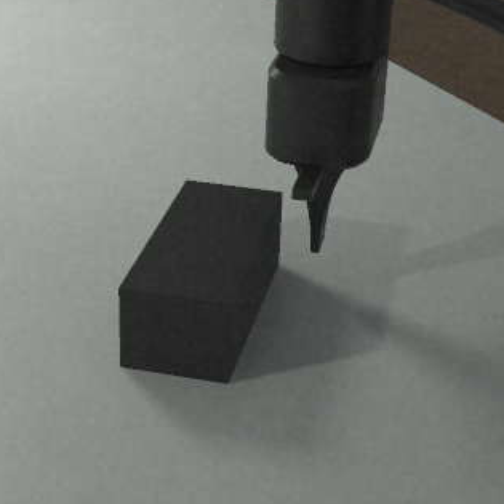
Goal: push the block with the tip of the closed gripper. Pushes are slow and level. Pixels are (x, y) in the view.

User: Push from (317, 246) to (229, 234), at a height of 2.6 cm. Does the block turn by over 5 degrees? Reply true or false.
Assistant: true
